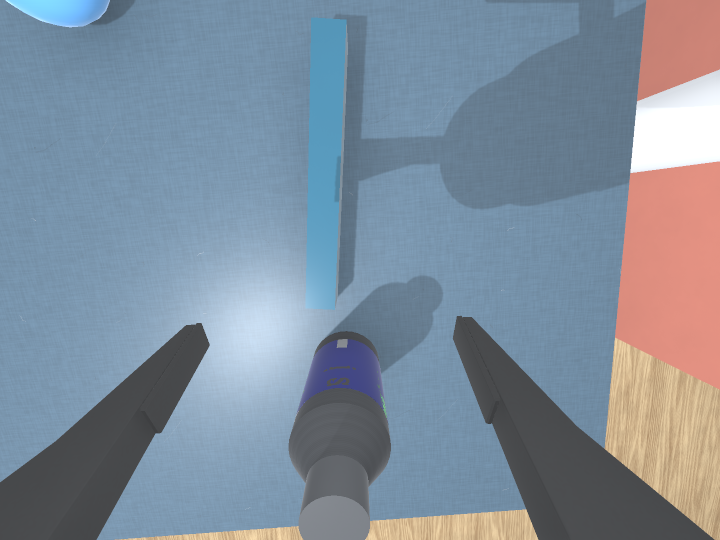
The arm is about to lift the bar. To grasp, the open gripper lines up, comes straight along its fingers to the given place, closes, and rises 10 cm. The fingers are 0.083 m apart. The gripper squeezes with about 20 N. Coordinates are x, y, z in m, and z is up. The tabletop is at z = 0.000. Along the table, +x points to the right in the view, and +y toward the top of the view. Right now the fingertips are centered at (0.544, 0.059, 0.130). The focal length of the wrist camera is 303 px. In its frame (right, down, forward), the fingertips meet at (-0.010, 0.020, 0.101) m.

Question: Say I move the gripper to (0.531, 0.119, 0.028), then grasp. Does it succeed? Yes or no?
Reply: Yes
